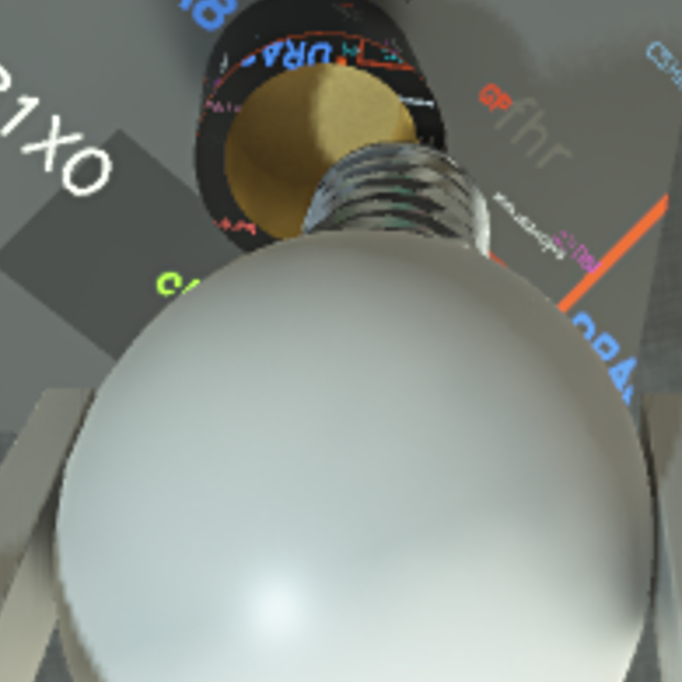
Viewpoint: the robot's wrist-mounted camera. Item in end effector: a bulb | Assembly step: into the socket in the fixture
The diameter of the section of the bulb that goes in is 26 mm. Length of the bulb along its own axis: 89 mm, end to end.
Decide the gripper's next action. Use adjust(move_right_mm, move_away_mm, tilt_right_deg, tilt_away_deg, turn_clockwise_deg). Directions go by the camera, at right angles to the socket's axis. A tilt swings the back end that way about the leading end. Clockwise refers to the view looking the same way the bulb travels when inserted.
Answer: adjust(-8.7, -10.0, 11, -8, 0)
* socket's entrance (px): (322, 156)
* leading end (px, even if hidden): (398, 216)
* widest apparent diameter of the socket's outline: 194 px
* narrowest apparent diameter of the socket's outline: 181 px
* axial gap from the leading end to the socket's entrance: 4.1 mm
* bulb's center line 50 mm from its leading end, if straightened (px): (446, 387)
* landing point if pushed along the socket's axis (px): (395, 206)
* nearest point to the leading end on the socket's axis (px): (324, 165)
